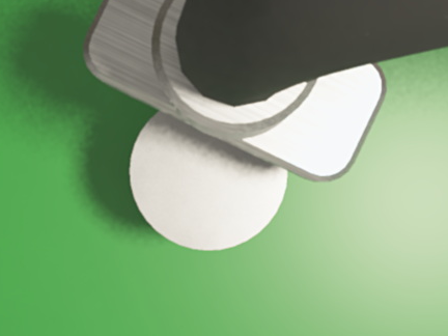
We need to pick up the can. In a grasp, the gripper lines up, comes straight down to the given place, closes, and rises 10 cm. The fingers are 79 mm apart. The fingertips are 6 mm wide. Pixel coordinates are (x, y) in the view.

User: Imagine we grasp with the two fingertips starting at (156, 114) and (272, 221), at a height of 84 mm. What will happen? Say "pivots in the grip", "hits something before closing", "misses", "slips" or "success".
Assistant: success
